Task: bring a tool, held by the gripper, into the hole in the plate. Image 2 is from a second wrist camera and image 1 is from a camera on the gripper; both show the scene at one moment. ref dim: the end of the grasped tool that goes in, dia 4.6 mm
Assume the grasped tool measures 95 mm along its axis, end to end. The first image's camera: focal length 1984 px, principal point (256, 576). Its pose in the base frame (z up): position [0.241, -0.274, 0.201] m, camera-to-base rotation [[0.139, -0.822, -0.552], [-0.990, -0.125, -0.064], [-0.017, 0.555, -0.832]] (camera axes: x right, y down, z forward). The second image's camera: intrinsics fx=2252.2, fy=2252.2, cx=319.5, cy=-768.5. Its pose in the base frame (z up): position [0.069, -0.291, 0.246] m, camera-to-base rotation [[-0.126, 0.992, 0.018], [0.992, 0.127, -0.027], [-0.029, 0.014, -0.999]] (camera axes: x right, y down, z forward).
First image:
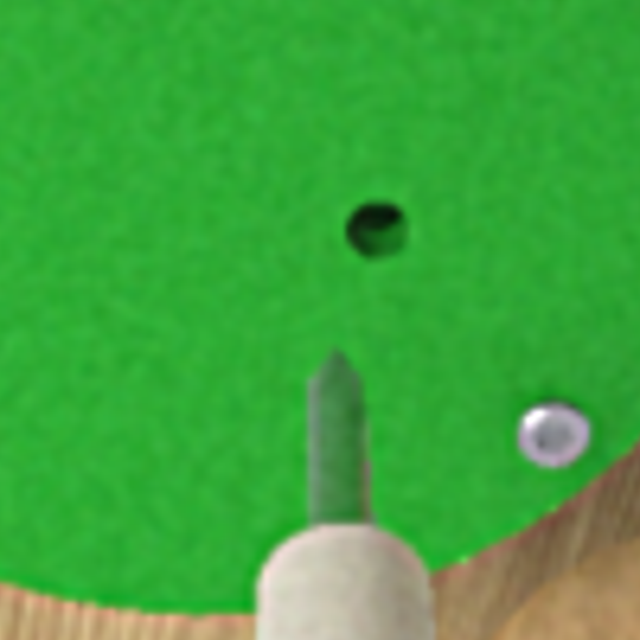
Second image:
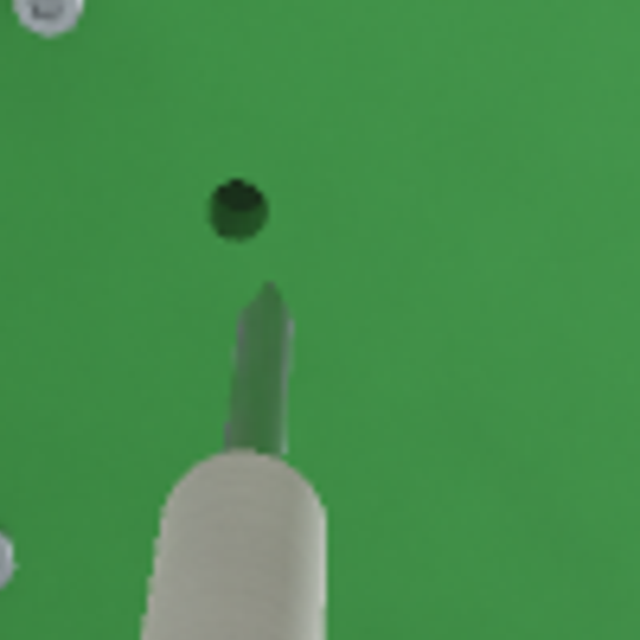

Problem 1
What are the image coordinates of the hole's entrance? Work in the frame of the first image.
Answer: (377, 230)
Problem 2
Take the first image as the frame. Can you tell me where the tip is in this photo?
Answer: (335, 350)
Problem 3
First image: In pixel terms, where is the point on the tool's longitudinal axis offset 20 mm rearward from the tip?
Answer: (339, 471)
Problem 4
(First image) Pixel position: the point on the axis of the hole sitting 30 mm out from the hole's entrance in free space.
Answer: (390, 384)
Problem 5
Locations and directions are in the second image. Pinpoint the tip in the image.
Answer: (270, 284)
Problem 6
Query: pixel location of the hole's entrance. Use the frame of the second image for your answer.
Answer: (237, 211)
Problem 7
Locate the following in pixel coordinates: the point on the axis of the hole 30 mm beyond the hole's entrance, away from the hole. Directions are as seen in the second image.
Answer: (214, 373)
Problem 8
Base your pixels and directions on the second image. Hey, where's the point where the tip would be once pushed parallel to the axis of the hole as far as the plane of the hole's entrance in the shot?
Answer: (280, 186)
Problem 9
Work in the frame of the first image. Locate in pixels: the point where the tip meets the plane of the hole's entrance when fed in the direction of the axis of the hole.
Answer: (331, 253)
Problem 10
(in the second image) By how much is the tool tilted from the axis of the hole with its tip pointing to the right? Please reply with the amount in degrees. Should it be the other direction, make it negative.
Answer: 0
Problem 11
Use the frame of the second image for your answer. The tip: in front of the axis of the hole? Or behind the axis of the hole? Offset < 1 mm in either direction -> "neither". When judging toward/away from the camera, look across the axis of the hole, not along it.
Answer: In front
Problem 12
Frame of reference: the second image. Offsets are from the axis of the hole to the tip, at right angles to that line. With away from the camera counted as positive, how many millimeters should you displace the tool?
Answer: 2.9 mm
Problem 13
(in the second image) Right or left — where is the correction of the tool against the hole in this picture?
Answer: Left
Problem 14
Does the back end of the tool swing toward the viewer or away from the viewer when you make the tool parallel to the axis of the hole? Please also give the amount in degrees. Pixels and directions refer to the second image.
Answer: 0 degrees
